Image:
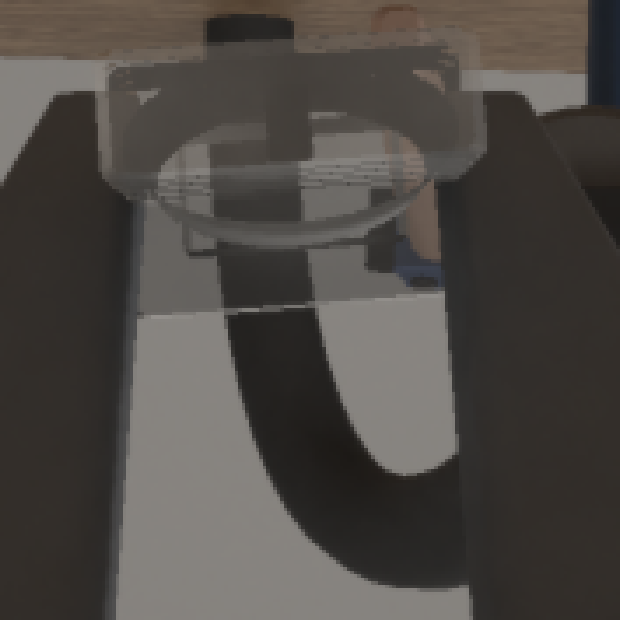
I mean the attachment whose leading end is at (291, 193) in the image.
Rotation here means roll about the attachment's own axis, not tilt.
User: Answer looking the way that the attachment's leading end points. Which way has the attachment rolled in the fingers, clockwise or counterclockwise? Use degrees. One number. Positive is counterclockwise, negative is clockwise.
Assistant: 4
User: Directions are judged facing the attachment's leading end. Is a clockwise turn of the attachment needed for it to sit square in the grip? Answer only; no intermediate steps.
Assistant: no
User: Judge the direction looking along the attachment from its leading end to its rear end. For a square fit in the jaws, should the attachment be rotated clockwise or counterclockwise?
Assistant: counterclockwise
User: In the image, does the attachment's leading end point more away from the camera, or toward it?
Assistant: away
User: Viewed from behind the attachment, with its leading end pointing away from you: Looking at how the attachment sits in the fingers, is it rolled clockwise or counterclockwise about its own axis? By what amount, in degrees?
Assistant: 4° counterclockwise
